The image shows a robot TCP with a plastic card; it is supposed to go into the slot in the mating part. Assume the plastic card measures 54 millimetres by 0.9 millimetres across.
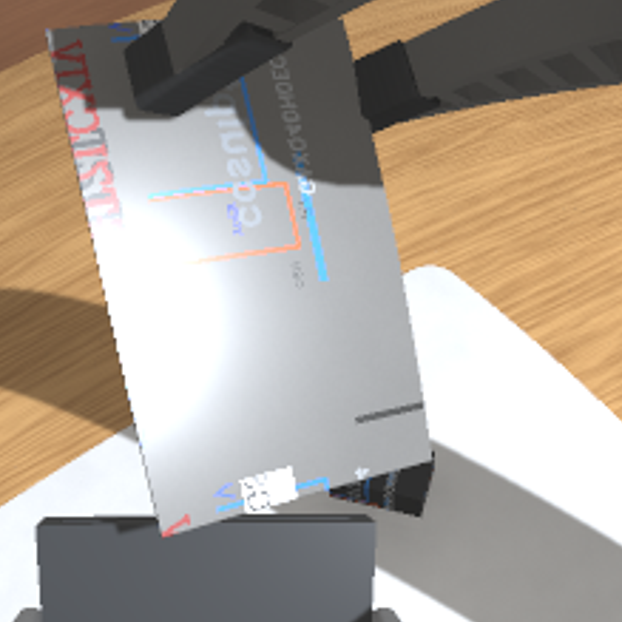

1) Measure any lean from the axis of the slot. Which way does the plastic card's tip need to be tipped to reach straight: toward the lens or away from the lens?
Toward the lens, by 4°.
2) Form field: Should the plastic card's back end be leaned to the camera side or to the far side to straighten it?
The back end should be leaned 4° to the far side.
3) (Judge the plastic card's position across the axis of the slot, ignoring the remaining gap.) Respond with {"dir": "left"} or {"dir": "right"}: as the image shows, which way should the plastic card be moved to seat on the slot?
{"dir": "left"}
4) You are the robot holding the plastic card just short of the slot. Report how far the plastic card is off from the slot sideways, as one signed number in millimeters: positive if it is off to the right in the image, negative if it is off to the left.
+18.1 mm
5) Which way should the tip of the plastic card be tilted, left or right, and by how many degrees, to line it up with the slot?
Left, 11 degrees
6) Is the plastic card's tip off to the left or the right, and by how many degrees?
The right, 11°
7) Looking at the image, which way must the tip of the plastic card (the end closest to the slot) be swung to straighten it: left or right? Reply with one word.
left
